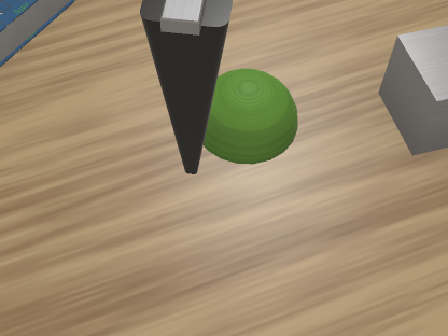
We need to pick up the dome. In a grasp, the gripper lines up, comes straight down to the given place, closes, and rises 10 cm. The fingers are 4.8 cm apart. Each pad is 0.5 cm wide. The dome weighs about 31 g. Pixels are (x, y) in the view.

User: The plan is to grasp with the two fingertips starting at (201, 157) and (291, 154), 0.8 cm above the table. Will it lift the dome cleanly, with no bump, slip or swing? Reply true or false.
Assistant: false
